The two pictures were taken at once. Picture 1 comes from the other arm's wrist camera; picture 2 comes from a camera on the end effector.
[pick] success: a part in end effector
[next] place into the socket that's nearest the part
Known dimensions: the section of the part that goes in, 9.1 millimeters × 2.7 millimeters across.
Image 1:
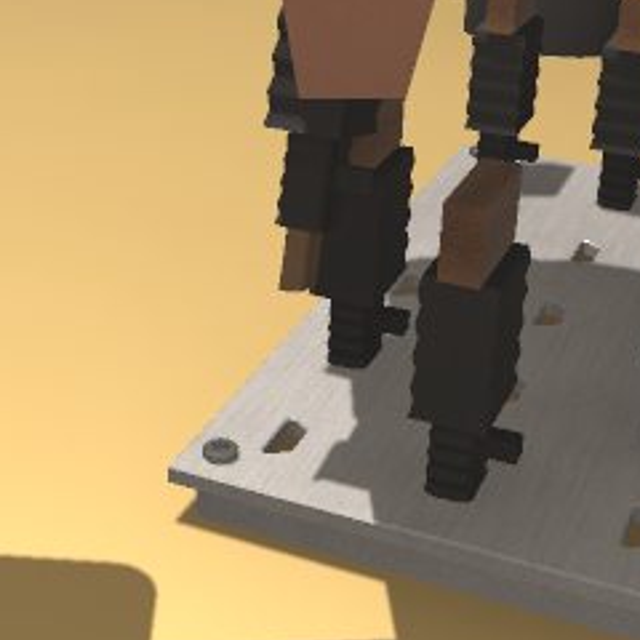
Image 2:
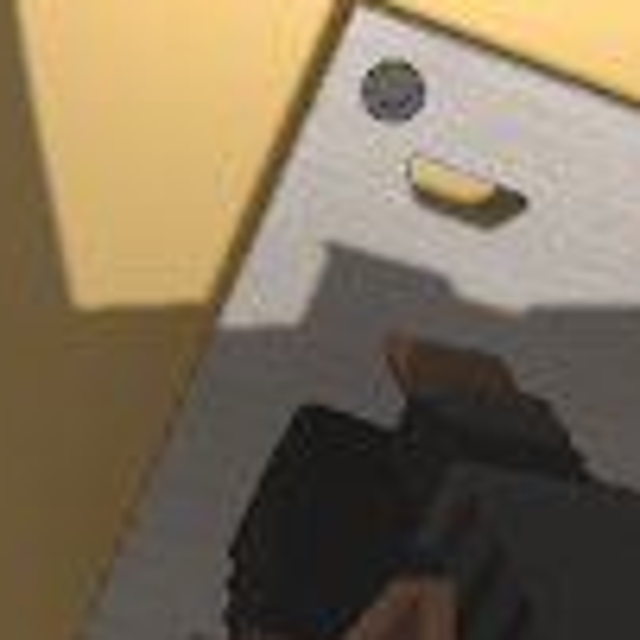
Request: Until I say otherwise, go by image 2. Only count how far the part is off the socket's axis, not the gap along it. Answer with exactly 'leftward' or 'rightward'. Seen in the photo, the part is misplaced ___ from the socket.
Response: leftward

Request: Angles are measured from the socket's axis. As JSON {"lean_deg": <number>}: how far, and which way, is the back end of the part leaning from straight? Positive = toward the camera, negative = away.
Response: {"lean_deg": -8}

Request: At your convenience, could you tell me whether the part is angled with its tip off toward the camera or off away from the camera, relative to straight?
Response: Toward

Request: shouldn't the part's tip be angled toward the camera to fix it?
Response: no

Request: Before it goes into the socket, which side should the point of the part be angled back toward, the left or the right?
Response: It should be angled back toward the right.
